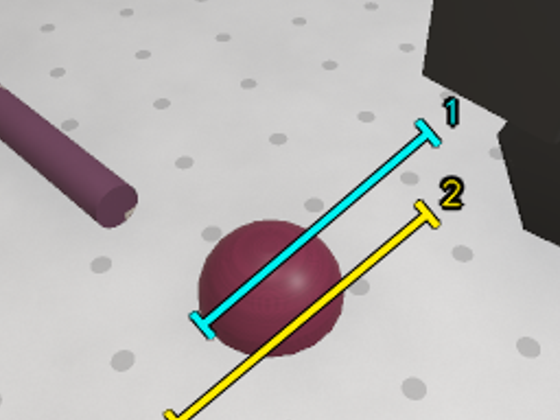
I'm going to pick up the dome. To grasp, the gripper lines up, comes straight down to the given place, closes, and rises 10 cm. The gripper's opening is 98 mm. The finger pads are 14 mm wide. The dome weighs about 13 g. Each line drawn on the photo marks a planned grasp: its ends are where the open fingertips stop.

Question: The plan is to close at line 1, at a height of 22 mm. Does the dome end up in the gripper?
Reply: No
